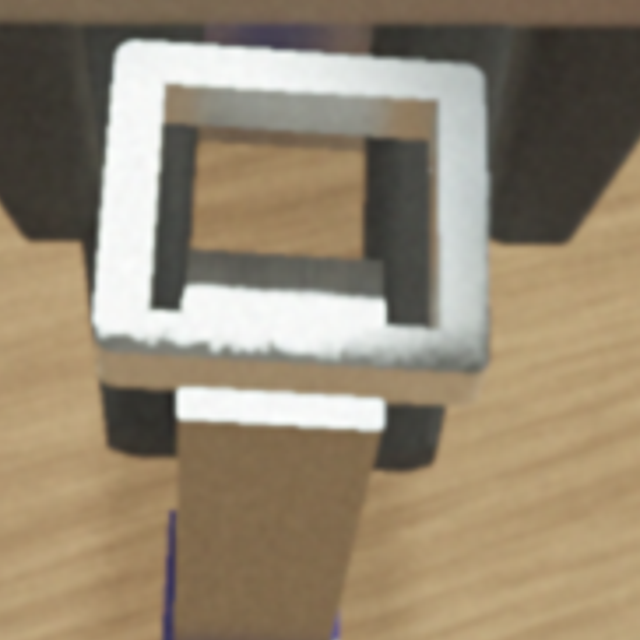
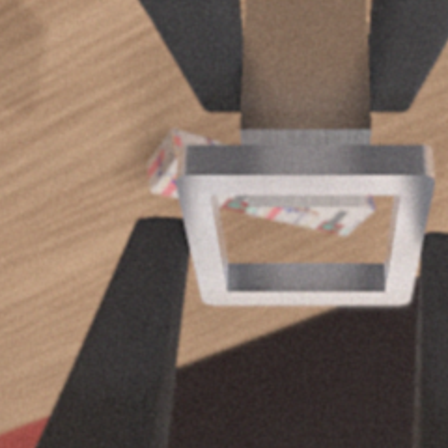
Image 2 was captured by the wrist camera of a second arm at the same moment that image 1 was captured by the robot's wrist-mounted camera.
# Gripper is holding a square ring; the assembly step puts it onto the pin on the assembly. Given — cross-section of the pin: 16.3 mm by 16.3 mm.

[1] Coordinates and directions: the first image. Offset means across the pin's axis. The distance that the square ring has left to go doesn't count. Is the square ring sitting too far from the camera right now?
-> Yes
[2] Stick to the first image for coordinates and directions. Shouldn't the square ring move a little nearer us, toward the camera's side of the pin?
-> Yes
